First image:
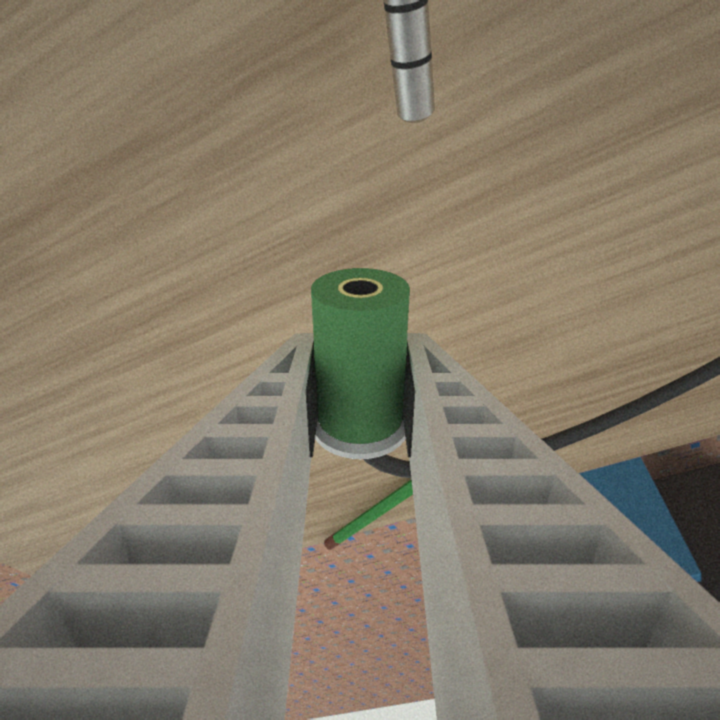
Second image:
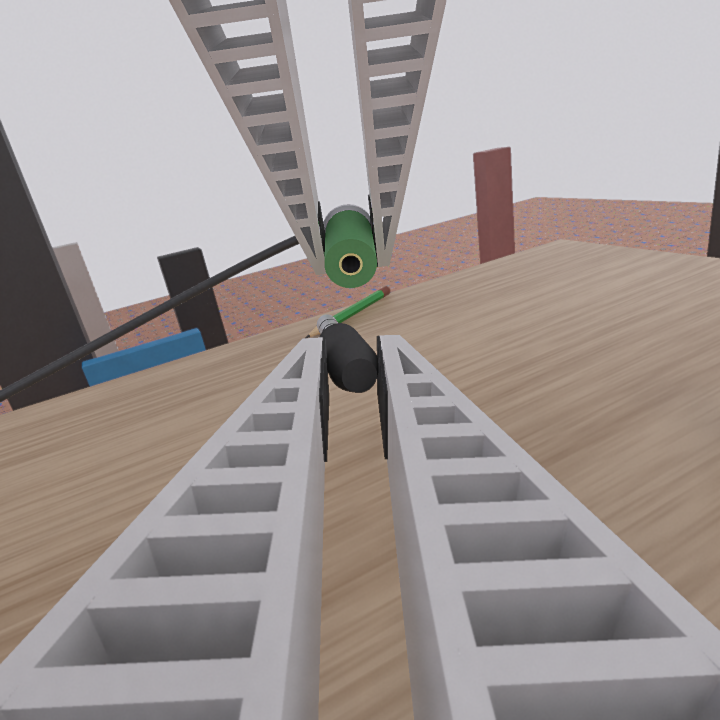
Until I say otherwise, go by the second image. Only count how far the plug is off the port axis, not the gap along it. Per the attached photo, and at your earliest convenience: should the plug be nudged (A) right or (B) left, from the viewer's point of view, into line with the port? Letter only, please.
A
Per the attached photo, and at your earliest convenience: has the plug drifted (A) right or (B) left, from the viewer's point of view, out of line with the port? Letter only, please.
B
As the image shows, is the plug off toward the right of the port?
No
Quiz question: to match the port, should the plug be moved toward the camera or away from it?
Toward it
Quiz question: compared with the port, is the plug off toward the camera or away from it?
Away from it
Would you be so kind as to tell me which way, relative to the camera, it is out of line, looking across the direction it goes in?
Away from the camera
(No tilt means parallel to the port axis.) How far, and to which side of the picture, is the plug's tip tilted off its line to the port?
8° to the left
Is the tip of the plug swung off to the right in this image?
No.
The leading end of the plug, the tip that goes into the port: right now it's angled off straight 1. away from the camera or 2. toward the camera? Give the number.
1
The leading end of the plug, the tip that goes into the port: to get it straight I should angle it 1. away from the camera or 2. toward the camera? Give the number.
2
